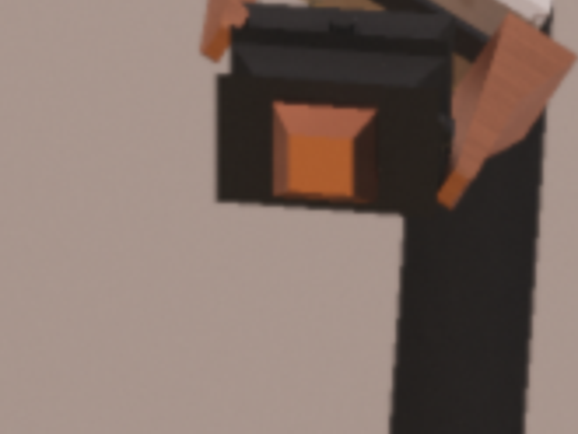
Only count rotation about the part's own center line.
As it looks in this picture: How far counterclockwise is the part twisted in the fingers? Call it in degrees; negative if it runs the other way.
+30
